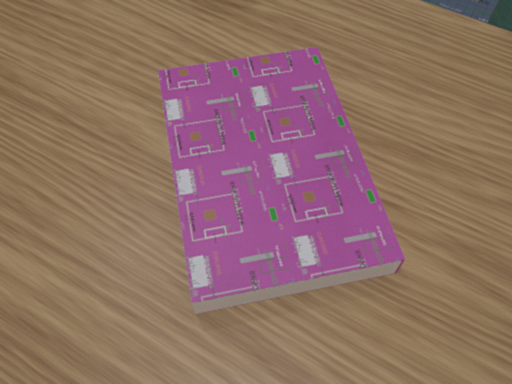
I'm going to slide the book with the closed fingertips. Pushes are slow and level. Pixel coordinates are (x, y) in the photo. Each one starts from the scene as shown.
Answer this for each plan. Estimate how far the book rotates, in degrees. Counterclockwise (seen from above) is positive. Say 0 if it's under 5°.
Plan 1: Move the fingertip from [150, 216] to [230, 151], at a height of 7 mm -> -15
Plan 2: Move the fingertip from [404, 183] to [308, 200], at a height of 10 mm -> -17
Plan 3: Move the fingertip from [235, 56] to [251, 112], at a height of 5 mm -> 0
